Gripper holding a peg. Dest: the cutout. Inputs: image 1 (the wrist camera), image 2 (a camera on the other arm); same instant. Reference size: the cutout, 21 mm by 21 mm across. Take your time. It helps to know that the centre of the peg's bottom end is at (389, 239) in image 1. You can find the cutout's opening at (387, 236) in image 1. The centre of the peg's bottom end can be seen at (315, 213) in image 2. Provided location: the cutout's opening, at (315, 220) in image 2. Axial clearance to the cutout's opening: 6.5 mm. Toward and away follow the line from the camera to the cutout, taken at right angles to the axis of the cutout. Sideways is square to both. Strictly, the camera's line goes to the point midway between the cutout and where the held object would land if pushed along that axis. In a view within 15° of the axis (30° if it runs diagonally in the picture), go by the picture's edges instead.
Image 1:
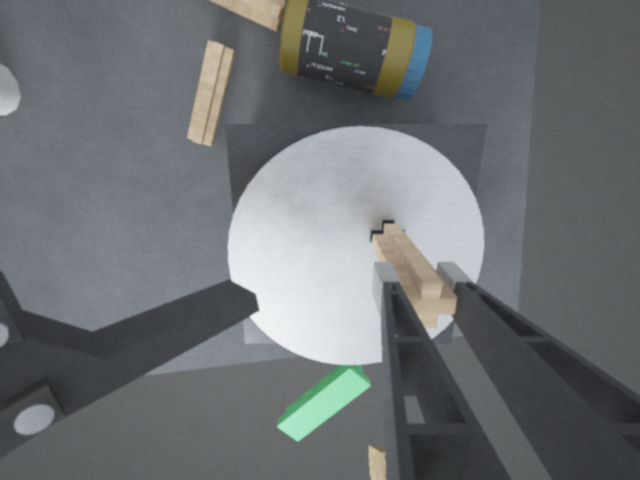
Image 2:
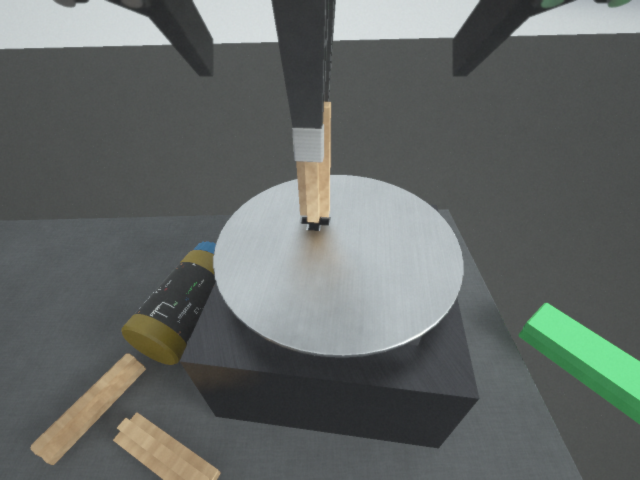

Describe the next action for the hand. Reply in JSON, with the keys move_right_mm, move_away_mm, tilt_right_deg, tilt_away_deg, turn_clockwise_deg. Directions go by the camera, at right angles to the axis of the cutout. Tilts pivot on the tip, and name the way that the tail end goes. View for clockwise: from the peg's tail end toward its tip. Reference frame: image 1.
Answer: {"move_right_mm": 0.1, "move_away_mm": 0.0, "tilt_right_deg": 0, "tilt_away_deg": 0, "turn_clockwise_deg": 0}
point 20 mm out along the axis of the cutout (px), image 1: (394, 247)
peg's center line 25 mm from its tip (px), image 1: (398, 255)
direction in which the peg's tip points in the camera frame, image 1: [-0.01, -0.35, 0.94]
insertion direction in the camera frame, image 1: [0.00, -0.35, 0.94]
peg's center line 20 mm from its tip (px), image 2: (314, 190)
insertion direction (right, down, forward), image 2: [0.02, 0.73, 0.68]
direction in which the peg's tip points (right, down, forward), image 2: [0.02, 0.73, 0.68]
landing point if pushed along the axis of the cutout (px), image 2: (315, 220)
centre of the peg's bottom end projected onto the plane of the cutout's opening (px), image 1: (387, 236)
